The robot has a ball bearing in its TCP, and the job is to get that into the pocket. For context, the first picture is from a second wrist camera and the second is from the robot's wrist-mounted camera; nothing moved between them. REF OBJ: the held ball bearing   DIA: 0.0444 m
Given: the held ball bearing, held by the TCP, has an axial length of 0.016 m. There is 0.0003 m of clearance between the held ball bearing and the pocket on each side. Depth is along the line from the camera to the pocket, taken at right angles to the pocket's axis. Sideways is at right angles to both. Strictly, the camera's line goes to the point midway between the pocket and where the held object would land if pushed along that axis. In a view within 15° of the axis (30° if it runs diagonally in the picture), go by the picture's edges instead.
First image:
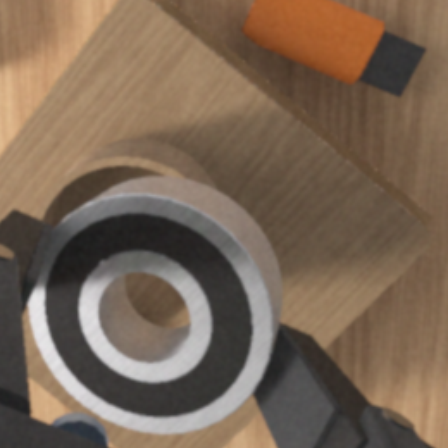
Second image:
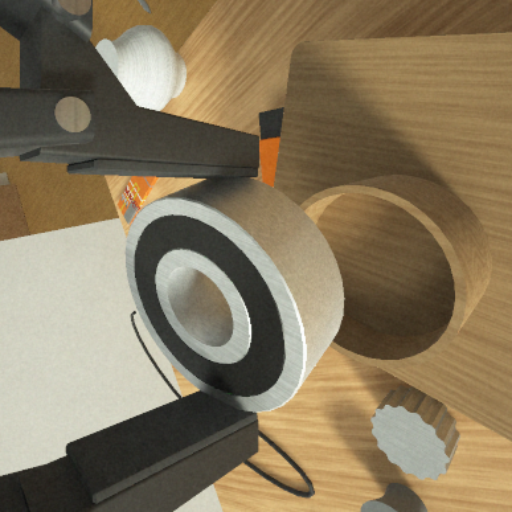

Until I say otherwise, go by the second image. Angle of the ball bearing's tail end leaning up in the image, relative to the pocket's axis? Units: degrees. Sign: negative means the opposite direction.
-10
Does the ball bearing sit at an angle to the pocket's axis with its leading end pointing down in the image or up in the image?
up
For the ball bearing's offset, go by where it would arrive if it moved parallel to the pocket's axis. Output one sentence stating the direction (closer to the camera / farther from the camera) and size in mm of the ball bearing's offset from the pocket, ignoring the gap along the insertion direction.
The ball bearing is 3 mm farther from the camera.
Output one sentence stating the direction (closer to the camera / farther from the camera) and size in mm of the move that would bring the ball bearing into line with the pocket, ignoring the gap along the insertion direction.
Move it 3 mm closer to the camera.
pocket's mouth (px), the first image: [125, 254]
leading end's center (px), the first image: [165, 287]
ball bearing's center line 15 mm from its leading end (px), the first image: [144, 316]
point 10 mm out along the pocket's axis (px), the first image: [119, 267]
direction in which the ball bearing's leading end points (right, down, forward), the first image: [0.33, -0.21, 0.92]
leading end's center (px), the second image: [244, 270]
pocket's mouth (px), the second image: [356, 275]
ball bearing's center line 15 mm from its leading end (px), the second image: [200, 304]
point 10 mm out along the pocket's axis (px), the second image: [338, 286]
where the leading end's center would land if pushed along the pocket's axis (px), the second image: [321, 238]
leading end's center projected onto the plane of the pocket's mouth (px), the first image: [175, 237]
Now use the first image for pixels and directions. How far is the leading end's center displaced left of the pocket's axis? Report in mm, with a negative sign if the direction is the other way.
-11
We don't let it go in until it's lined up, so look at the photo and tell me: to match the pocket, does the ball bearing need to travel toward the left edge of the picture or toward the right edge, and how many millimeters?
Toward the left edge, 11 mm
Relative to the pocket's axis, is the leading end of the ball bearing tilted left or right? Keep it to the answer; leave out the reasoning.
right
